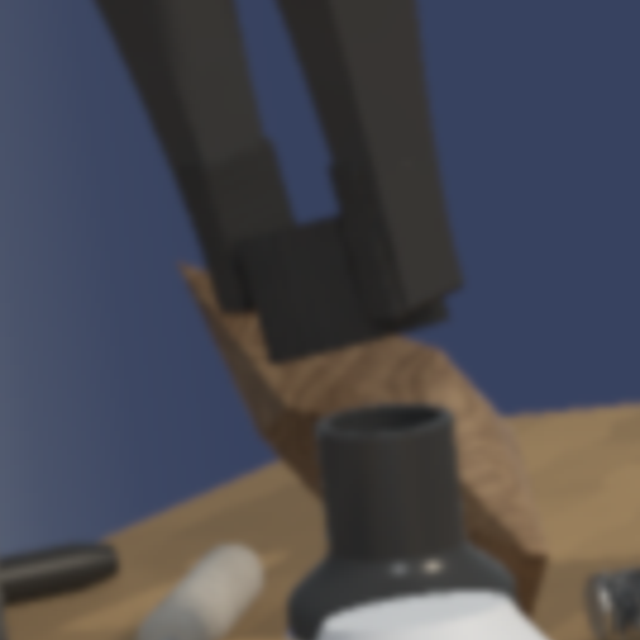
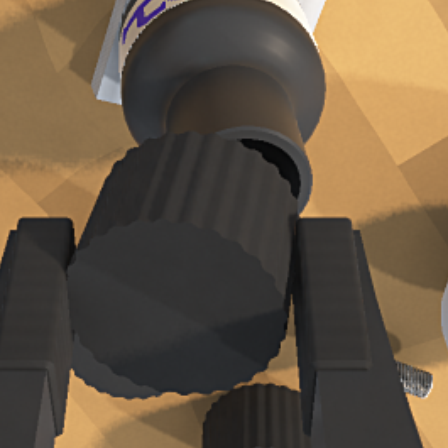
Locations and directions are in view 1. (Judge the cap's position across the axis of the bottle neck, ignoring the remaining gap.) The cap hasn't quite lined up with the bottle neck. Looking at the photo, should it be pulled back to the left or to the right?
It should be pulled back to the right.
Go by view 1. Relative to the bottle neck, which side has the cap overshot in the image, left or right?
Left
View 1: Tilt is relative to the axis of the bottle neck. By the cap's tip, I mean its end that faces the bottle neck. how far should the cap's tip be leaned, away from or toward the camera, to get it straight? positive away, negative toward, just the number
+10.4°
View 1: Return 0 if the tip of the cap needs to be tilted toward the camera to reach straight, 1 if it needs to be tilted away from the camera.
1
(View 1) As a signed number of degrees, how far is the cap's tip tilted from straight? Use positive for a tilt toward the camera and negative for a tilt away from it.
+10.4°
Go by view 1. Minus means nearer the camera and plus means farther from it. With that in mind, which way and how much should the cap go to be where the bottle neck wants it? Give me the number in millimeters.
-6.2 mm
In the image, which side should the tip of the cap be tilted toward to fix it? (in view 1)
Left
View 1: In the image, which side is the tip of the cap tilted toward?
Right
